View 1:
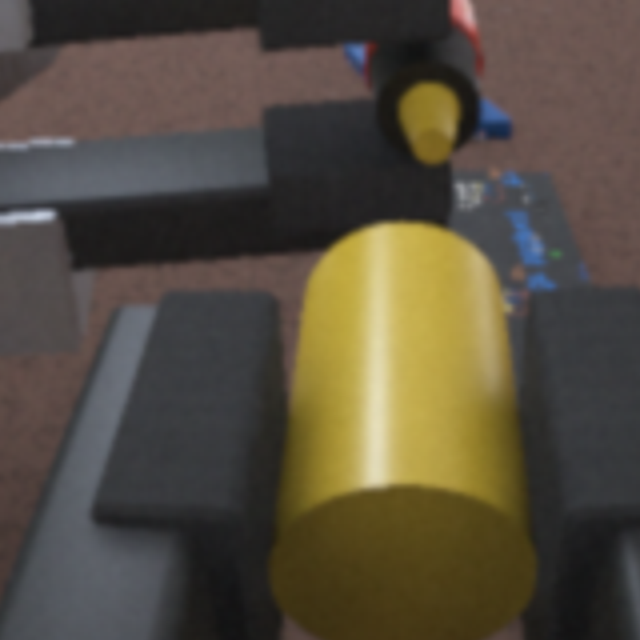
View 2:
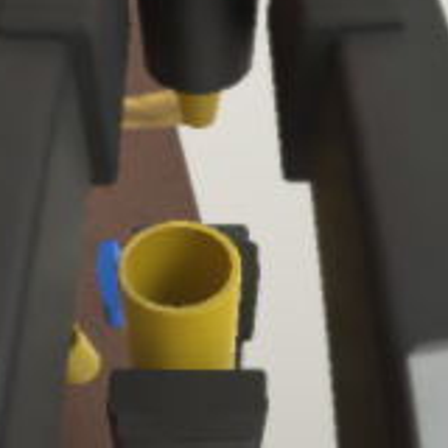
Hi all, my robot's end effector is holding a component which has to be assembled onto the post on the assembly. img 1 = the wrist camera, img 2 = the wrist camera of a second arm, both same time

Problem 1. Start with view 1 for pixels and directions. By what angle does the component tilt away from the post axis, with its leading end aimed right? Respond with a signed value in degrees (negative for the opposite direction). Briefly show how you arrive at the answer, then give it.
Leading end at x=403, y=307
30 mm back along its center line: x=403, y=549
If it were straight, that would be at x=411, y=549
The difference has a component of 8.3 px left
At about 14.6 px/mm, that's 8.3 / 14.6 = 0.6 mm
Its back end leans asin(0.6 / 30) = 1° that way, so its leading end points right
So: +1
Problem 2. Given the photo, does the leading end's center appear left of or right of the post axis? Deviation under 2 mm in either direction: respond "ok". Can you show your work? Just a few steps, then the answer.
Leading end at x=403, y=307, post at x=432, y=146
Gap along the axis ≈ 27.6 mm
Pushed straight on, it lands at x=397, y=170
Its miss has a component of 36.9 px left
Scale that way ≈ 8.87 px/mm
Offset = 36.9 / 8.87 = 4.2 mm
So: left
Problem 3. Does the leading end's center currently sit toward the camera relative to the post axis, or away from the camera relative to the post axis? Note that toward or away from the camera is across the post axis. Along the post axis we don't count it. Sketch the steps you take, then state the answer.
View 1: leading end at x=403, y=307, post at x=432, y=146
View 2: leading end at x=178, y=265, post at x=199, y=117
Let g be the gap along the axis, d the offset away from view 1's camera, and s the offset to the right in view 1
s ≈ -4.2 mm
In view 1 it looks 14.2 mm out along the axis: 0.43 g + 0.9 d + 0.04 s = 14.2
In view 2 it looks 22.6 mm out along the axis: 0.72 g - 0.05 d - 0.69 s = 22.6
Solving: g = 27.6 mm, d = 2.8 mm
So: away
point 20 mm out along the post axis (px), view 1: x=443, y=235
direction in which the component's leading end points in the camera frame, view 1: [0.06, -0.44, 0.89]
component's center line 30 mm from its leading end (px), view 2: x=180, y=359
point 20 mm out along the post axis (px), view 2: x=199, y=214
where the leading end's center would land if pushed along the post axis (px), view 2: x=174, y=139
